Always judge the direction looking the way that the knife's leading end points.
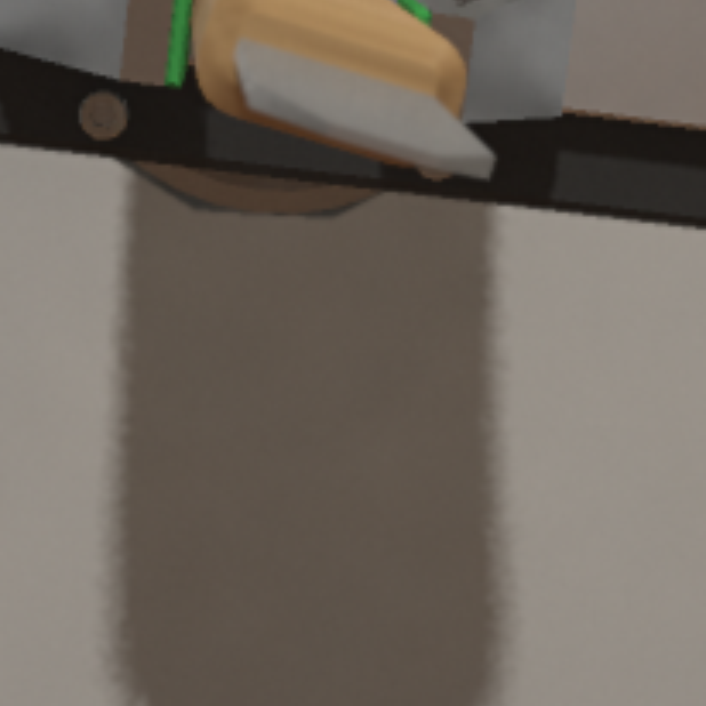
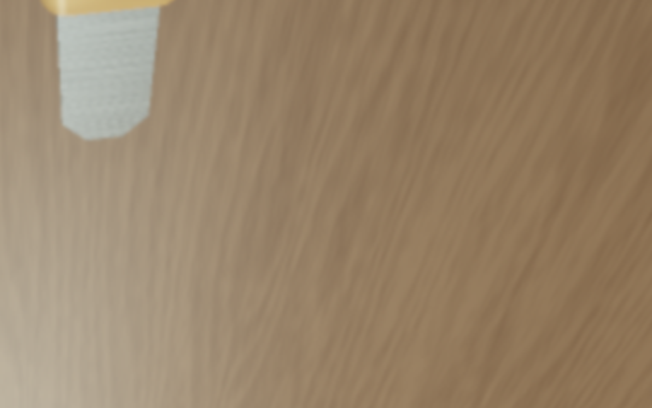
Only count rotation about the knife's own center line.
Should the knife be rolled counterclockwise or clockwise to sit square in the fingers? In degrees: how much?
clockwise, 10.0 degrees
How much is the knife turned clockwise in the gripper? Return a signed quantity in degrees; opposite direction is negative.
-10.0
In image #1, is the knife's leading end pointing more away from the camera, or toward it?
toward
